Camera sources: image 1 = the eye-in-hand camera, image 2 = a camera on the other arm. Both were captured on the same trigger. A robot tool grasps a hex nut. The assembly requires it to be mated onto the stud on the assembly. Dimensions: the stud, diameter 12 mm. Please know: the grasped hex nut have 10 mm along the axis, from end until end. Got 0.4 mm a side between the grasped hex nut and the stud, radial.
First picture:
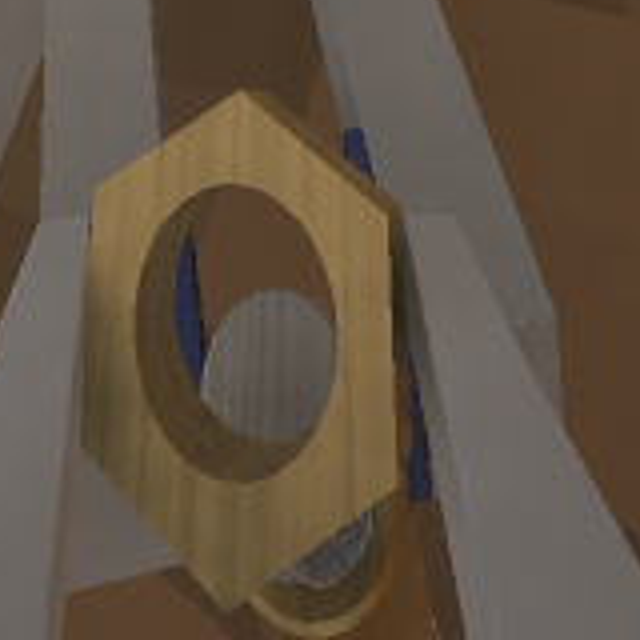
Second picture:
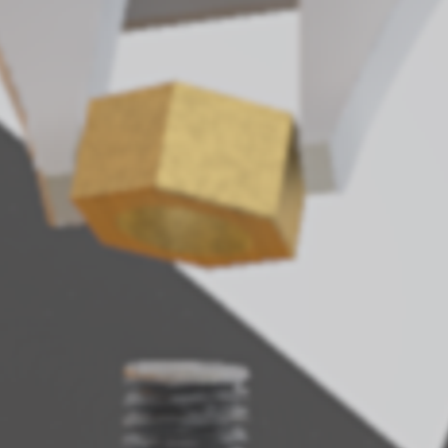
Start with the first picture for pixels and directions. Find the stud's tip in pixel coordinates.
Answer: [279, 395]
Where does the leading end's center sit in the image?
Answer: [264, 301]
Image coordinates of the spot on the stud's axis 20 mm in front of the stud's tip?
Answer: [244, 293]
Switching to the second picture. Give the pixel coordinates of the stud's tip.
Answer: [186, 367]
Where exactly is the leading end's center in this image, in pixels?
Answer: [183, 232]
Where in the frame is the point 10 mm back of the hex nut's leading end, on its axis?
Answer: [201, 131]
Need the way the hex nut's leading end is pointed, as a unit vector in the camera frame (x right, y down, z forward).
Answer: [-0.17, 0.95, -0.27]
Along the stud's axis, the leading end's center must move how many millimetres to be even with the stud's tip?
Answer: 12.5 mm
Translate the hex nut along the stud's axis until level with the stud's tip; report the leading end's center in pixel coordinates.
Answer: [179, 368]
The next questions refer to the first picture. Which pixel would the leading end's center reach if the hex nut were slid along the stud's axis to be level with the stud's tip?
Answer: [284, 363]
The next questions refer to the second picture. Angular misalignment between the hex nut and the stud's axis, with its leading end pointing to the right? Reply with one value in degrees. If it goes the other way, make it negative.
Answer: -8
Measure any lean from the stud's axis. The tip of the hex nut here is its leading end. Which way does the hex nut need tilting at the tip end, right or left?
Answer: Right
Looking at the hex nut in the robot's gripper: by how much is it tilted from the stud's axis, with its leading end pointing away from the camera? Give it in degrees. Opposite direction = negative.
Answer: -19
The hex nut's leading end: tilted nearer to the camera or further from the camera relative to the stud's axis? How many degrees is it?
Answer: nearer, 19 deg
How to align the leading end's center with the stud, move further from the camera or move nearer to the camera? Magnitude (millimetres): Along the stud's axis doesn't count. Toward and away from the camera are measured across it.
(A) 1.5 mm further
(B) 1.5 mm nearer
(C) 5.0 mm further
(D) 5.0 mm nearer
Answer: A
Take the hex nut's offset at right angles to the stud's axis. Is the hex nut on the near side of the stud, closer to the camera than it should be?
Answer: Yes
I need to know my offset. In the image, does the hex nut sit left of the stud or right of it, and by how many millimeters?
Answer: Left of it, 0.7 mm
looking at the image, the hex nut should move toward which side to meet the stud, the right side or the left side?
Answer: the right side
